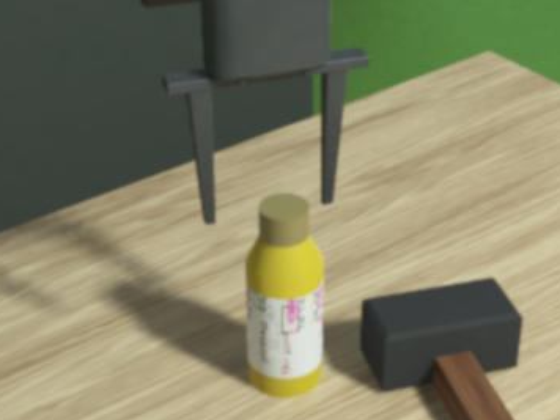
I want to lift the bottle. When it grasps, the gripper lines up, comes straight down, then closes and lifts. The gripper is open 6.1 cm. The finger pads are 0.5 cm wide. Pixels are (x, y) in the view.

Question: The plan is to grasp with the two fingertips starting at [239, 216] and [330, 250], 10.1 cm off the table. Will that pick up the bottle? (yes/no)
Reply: yes
